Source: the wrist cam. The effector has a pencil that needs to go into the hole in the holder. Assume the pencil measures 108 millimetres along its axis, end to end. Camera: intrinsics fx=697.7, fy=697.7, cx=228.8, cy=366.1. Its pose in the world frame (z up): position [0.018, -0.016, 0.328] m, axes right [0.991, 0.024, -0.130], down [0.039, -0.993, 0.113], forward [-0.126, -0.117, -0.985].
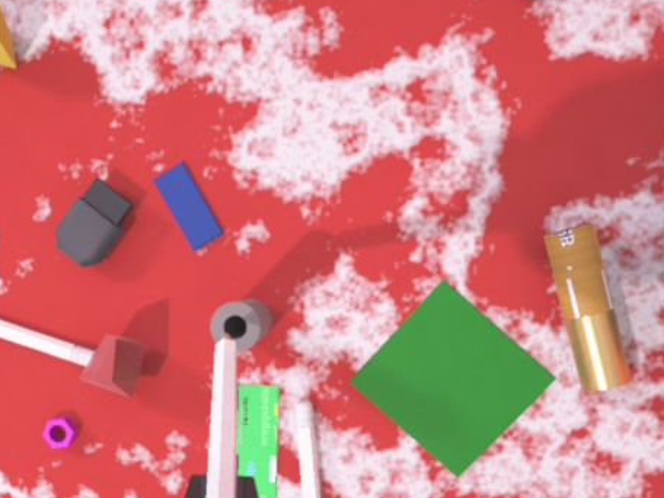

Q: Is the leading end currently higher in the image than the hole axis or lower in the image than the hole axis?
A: lower
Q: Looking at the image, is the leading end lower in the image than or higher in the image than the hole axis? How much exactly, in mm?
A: lower, 1.7 mm
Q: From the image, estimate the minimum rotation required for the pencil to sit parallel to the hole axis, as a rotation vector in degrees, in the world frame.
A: [-22, -7, 0]
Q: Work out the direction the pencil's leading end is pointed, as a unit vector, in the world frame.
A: [-0.12, 0.38, -0.92]
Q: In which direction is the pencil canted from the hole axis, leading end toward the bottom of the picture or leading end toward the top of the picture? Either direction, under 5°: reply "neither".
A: up
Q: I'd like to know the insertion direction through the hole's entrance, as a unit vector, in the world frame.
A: [0.00, 0.00, -1.00]
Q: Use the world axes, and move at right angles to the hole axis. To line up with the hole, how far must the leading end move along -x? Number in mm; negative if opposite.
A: -1.8
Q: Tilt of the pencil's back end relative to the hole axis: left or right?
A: right
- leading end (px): (226, 333)
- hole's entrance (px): (235, 327)
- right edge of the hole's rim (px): (247, 327)
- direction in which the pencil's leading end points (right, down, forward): [0.01, -0.48, 0.88]
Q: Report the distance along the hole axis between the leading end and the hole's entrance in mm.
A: Unclear when looking along the axis: probably 0 to 21 mm. A side view would help.
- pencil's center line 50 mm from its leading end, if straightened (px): (202, 345)
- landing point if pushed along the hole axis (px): (230, 331)
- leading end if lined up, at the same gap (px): (232, 328)
